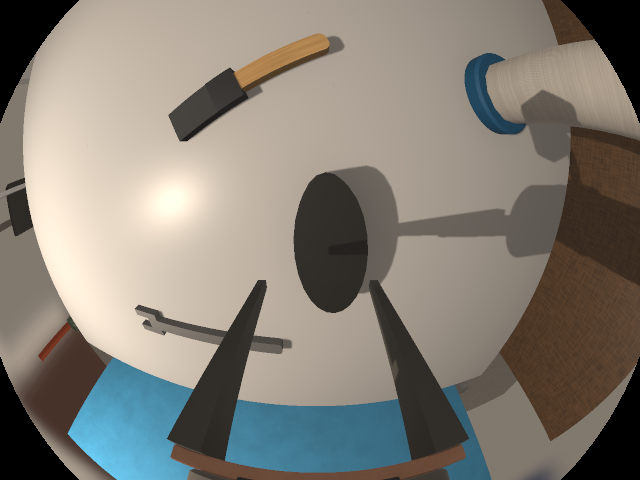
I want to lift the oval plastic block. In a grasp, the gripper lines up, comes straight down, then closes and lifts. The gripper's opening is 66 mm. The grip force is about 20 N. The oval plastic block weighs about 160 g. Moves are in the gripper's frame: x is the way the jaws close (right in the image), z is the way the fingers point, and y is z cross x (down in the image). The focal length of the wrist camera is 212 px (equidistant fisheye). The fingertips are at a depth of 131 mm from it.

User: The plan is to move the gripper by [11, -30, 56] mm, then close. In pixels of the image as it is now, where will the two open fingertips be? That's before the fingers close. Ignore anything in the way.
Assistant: [290, 214] and [370, 214]

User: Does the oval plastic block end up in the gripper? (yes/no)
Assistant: yes
